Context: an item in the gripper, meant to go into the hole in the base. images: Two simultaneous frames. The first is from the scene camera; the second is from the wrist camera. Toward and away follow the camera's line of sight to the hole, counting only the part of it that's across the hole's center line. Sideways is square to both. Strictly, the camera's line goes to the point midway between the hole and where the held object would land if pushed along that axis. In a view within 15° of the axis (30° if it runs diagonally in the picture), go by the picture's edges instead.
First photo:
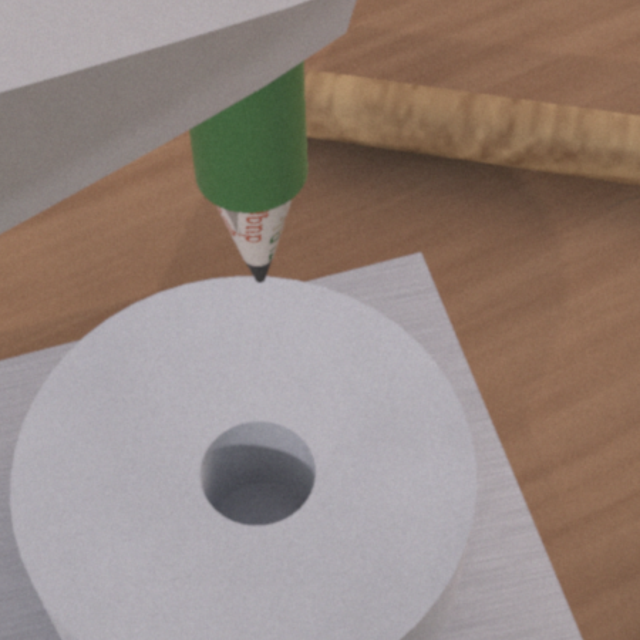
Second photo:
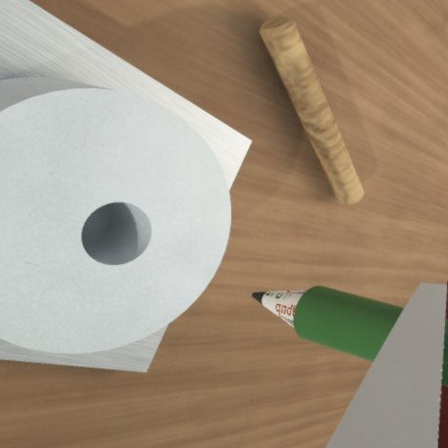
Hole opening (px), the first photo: (257, 472)
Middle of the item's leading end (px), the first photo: (260, 278)
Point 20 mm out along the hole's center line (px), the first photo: (251, 415)
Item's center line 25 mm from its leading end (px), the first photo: (248, 141)
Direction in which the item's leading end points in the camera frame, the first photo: [0.05, 0.57, 0.82]
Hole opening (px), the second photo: (118, 234)
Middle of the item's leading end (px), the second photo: (254, 294)
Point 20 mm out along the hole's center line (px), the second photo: (158, 251)
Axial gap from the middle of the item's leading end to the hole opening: 57.2 mm
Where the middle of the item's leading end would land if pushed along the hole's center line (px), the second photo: (126, 239)
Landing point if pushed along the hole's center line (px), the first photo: (275, 471)
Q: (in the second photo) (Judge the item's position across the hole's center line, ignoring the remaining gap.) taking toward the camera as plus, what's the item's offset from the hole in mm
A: -3.0 mm
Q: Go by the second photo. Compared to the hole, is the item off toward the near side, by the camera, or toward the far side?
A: Toward the far side, 3.0 mm.
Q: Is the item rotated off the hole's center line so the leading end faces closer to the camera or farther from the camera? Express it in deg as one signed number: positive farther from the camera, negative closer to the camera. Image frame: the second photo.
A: 0
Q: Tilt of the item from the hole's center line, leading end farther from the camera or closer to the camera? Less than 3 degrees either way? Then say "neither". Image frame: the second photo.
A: neither
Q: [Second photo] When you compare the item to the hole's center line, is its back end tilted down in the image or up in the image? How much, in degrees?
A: Up, 5 degrees
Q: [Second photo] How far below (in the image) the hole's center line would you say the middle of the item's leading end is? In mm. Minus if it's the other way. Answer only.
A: 0.5
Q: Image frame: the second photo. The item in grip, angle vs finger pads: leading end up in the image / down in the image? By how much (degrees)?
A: Down, 4 degrees
